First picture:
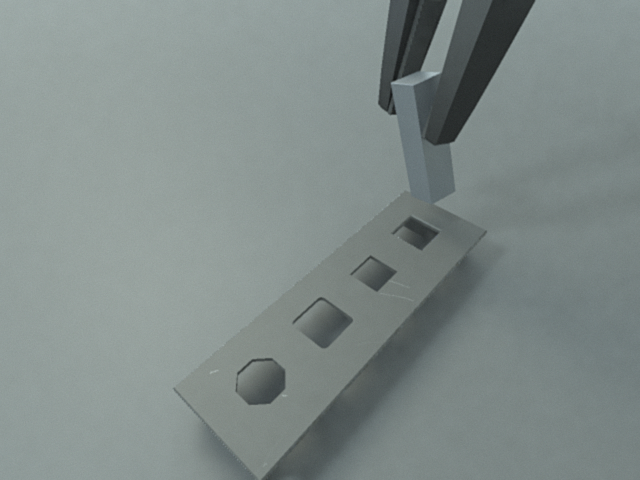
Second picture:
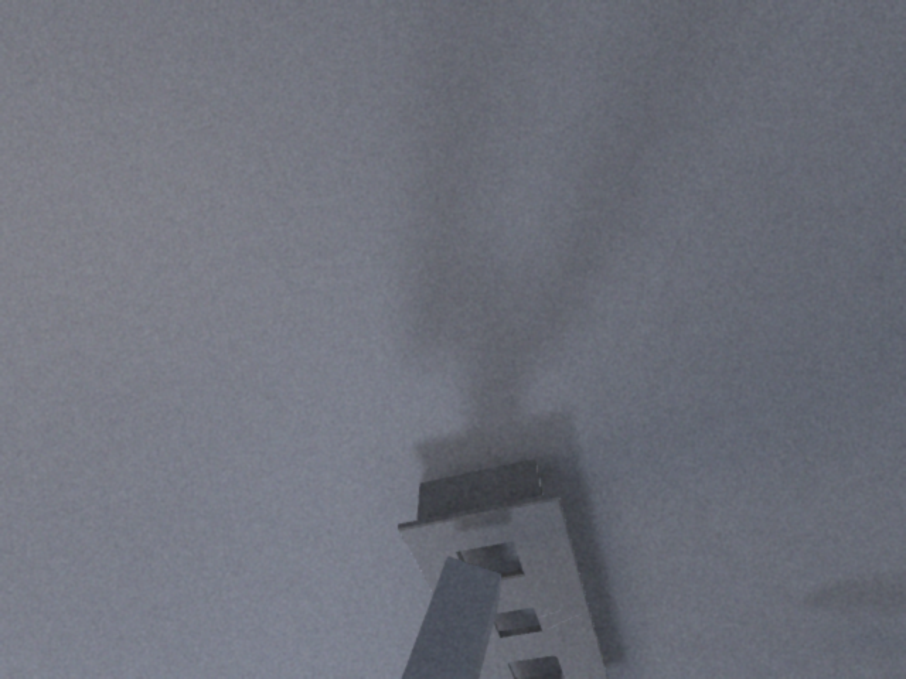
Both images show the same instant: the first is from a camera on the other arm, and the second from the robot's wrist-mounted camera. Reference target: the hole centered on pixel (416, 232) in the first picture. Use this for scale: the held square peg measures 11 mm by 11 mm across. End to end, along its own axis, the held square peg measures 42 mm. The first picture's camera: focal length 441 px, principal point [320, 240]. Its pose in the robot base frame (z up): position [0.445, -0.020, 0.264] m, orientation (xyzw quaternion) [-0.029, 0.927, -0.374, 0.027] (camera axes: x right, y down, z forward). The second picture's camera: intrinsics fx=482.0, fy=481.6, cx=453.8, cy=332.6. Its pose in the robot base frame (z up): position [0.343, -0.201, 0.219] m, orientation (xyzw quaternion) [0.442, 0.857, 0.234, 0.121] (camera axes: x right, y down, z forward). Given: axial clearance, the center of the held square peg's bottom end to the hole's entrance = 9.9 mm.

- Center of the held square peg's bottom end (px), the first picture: [433, 194]
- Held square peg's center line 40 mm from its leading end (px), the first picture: [416, 82]
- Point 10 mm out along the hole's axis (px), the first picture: [420, 211]
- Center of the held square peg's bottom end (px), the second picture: [474, 578]
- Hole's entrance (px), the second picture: [491, 564]
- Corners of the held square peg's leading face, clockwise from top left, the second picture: [447, 555], [501, 572], [499, 601], [448, 584]
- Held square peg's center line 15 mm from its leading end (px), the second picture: [448, 657]
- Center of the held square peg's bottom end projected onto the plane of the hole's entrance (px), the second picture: [472, 536]
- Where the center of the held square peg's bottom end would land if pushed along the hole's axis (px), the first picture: [429, 214]
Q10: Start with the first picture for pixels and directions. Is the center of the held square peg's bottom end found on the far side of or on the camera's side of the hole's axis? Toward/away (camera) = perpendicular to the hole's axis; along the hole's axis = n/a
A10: Far side
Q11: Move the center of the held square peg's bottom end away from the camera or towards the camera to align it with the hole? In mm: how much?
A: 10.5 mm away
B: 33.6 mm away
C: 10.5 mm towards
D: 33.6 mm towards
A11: C
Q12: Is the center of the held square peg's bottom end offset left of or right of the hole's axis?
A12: Right
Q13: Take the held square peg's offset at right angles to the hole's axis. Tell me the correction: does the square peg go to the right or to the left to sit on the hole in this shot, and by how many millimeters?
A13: To the left, 3.2 millimeters
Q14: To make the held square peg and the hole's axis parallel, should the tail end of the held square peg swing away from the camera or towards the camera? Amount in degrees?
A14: Towards, 10°
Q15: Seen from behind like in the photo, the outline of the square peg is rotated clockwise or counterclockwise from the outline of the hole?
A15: clockwise
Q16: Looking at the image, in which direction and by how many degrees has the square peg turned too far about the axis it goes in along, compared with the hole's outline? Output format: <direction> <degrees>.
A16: clockwise 17
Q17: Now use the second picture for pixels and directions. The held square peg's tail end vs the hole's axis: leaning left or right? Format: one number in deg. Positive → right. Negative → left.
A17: -19
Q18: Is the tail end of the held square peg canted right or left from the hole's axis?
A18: Left
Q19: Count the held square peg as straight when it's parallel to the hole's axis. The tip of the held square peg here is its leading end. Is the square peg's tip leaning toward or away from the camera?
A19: It's leaning toward the camera.
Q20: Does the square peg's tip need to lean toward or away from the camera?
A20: It needs to lean away from the camera.
